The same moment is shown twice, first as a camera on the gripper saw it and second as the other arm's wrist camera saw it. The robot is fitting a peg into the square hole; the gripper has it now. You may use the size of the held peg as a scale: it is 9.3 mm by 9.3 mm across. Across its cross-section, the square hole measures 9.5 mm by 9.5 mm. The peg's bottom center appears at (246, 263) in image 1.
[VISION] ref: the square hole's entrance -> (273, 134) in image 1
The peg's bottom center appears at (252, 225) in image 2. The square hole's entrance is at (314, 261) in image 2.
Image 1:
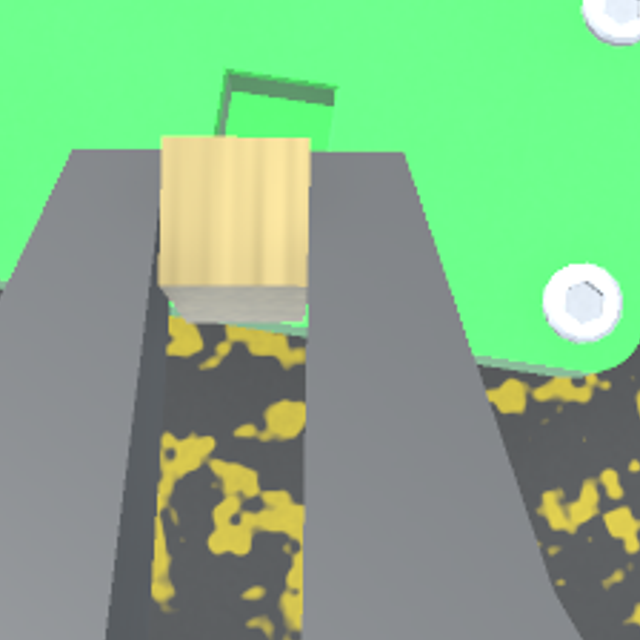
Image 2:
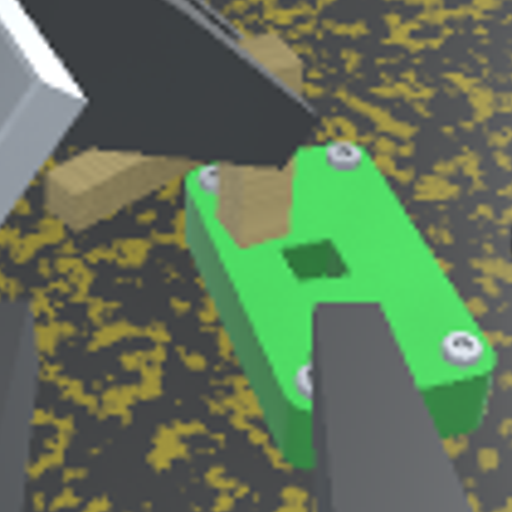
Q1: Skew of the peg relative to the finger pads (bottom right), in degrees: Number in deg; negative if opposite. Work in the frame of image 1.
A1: -1
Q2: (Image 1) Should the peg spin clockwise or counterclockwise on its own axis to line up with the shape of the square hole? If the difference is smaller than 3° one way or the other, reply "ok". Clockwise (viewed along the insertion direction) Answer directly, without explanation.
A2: clockwise
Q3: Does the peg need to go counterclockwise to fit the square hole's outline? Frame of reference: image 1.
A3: No
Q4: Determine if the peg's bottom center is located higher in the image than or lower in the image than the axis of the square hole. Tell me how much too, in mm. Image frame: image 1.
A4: lower, 12.1 mm
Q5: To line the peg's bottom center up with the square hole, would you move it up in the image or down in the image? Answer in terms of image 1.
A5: up
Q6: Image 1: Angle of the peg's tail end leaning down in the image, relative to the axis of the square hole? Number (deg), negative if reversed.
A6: 0
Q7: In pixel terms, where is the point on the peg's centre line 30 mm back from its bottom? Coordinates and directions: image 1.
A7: (236, 220)
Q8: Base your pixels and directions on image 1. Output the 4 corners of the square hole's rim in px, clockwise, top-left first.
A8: (228, 72), (336, 89), (319, 198), (209, 180)
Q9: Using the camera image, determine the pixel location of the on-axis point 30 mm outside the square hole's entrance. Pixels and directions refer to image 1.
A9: (264, 68)
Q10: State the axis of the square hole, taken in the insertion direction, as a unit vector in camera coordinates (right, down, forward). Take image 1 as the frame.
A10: [-0.01, 0.20, 0.98]
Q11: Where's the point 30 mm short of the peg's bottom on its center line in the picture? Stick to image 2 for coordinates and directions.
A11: (261, 80)
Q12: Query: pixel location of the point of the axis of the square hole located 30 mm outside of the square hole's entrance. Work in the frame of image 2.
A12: (327, 124)
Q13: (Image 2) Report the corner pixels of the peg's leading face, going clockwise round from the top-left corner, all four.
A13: (215, 216), (263, 202), (288, 234), (239, 249)
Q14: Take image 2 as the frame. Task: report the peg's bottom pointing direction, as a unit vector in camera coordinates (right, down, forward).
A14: [-0.04, 0.75, 0.66]
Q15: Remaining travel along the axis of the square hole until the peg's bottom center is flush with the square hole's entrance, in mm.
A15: 11.2 mm
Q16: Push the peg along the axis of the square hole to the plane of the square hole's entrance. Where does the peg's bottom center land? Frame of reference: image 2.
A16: (249, 274)
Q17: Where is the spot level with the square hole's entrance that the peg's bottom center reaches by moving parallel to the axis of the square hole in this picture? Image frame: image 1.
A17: (250, 276)
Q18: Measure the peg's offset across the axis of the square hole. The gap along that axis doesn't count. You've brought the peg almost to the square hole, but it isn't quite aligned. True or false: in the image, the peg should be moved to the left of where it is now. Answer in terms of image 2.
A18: False
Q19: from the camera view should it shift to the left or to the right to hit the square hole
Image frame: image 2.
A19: to the right
